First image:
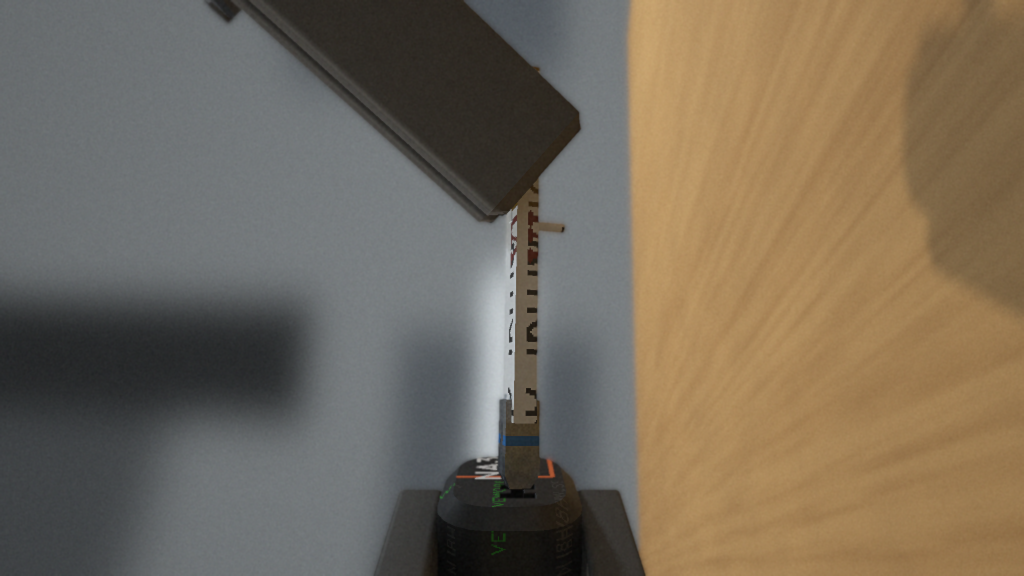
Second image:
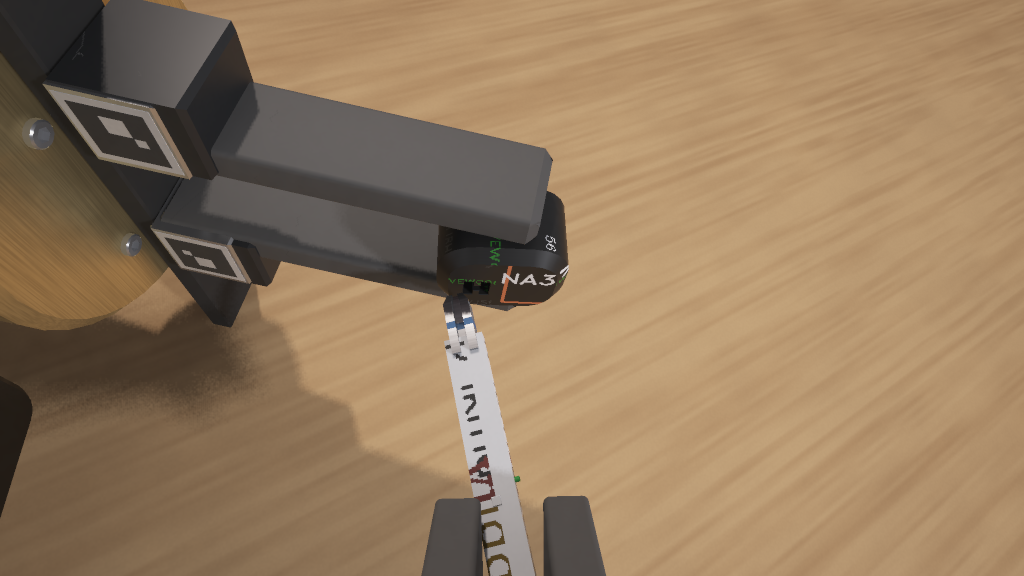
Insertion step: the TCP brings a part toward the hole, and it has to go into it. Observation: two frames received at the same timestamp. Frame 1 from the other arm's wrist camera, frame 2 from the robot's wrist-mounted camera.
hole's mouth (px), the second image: (476, 288)
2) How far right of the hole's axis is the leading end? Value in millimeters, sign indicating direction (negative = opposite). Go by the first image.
0
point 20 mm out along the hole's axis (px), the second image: (475, 389)
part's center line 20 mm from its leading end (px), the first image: (520, 338)
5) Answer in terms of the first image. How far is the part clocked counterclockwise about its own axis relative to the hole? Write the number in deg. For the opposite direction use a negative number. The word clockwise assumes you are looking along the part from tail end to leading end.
13
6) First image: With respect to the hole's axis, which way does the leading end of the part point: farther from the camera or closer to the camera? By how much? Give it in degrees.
12° closer
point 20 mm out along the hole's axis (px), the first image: (517, 350)
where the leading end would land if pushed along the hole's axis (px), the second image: (455, 287)
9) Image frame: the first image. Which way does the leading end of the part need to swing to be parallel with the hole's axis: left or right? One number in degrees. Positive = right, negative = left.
1
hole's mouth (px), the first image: (517, 490)
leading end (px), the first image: (517, 486)
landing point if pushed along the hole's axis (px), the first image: (517, 502)
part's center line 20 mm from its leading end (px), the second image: (476, 398)
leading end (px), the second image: (455, 297)
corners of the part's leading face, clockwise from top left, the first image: (505, 485), (525, 484), (530, 488), (510, 489)
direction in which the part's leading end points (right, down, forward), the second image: [-0.22, -0.88, 0.42]
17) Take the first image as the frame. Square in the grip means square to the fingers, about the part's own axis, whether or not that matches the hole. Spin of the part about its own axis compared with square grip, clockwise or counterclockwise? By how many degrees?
6° counterclockwise
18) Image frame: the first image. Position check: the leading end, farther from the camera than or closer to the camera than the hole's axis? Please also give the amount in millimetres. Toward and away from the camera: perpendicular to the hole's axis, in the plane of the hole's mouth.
4 mm closer
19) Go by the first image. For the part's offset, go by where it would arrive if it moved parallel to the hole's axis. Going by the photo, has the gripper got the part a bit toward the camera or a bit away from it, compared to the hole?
A bit toward the camera, 4 mm.
